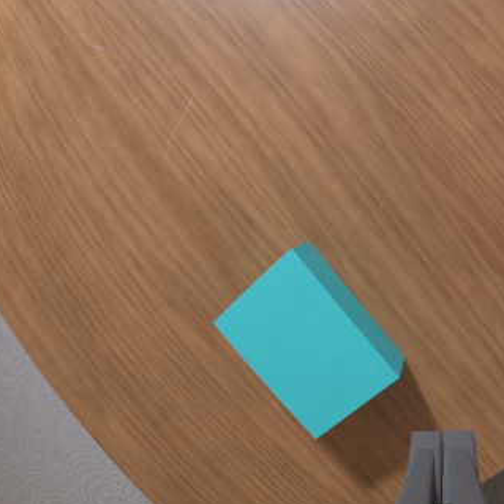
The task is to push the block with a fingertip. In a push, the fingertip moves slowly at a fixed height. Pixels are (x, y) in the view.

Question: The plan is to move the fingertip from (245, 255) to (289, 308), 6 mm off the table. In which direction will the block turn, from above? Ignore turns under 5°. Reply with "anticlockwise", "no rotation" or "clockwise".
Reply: no rotation
